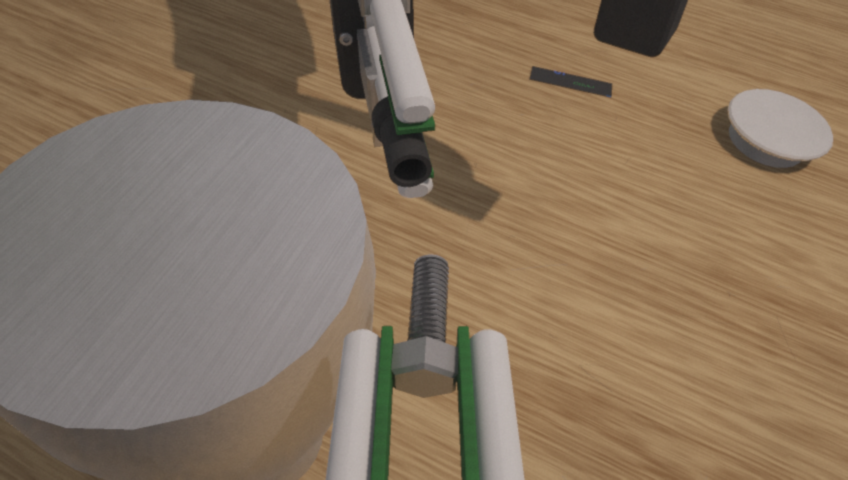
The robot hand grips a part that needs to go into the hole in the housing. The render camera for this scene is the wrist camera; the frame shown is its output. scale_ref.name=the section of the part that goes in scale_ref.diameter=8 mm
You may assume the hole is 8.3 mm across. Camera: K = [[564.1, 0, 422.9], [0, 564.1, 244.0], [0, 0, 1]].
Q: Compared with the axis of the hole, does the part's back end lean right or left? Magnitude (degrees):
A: Left, 14°
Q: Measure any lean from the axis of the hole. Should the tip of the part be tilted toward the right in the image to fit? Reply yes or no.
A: no
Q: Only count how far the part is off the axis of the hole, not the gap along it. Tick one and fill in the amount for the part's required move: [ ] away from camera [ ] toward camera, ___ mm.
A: Toward camera, 3.0 mm
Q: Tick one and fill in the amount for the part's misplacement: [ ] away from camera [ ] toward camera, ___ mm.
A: Away from camera, 3.0 mm
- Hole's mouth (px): (410, 171)
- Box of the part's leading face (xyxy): [414, 253, 448, 274]
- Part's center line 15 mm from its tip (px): (427, 322)
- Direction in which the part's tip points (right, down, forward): [0.06, -0.77, 0.63]
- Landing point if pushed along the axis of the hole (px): (410, 180)
